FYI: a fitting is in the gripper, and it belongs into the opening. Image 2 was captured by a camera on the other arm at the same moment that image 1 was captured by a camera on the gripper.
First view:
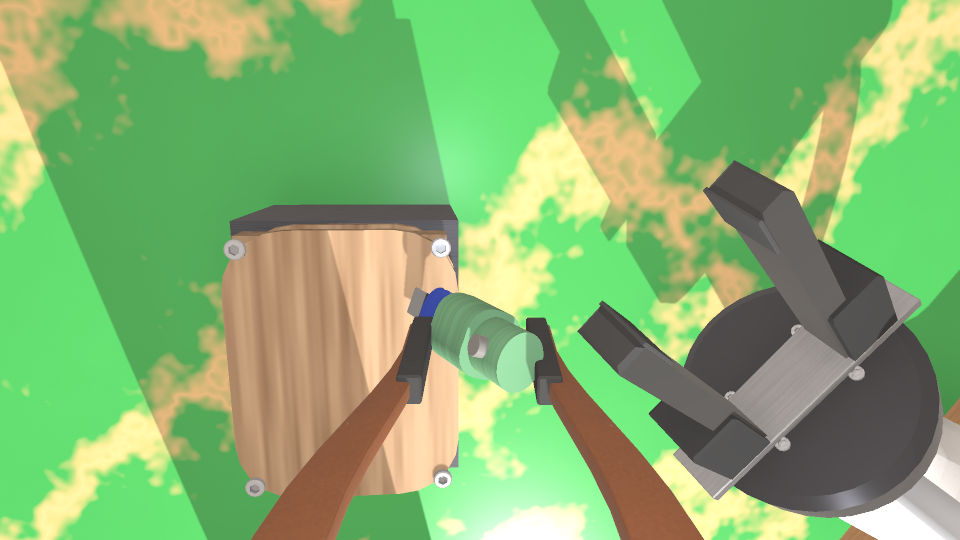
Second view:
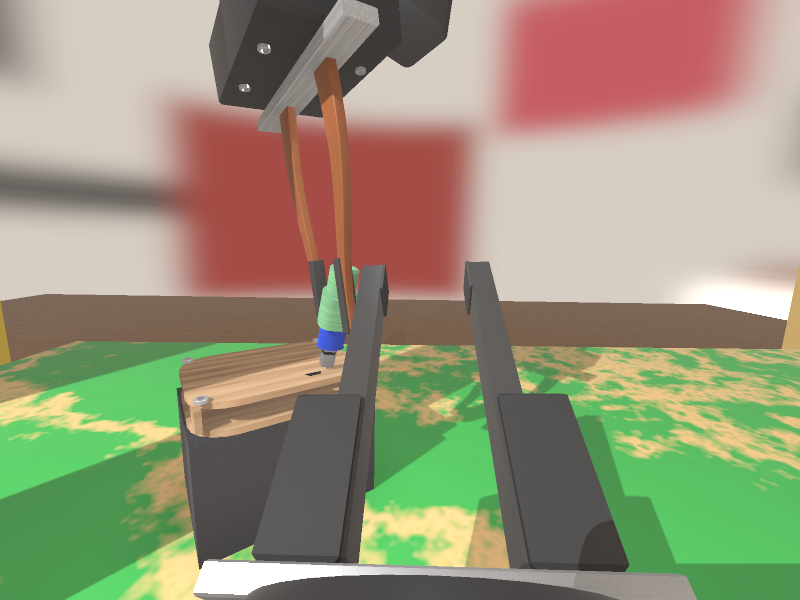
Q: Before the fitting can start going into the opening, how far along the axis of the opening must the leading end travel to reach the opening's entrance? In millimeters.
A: 2 mm
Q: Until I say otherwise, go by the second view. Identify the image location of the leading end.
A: (326, 365)
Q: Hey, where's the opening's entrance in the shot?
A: (314, 373)
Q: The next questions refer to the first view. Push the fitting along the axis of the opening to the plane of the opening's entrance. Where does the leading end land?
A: (415, 299)
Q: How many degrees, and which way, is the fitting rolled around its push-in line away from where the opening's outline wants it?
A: 21° clockwise.
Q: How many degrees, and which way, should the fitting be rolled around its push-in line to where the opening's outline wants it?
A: 21° counterclockwise.
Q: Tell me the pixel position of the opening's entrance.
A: (425, 325)
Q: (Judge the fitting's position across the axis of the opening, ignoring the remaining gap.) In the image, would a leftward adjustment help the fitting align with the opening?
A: No
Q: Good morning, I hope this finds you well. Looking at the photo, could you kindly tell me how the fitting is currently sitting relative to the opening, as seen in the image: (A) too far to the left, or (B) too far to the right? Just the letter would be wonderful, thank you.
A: A
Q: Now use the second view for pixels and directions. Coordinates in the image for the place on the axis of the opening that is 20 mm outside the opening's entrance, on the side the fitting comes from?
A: (313, 338)
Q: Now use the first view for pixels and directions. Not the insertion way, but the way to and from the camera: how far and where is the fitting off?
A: 9 mm too close to the camera
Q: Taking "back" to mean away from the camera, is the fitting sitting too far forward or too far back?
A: too far forward
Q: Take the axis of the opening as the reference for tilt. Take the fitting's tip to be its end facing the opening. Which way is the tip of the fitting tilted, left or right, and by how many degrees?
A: Left, 23 degrees
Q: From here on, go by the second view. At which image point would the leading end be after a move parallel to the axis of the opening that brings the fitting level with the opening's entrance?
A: (326, 368)
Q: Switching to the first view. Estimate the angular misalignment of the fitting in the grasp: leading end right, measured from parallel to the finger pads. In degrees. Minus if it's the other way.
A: -29
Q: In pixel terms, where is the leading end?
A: (415, 300)
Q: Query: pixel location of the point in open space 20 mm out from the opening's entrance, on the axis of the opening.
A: (426, 345)
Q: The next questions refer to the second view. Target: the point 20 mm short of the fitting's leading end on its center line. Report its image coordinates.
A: (332, 336)
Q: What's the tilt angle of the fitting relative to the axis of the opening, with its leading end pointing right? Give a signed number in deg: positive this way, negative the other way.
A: -8
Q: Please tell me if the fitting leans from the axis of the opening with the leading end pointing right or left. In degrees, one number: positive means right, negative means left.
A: -8
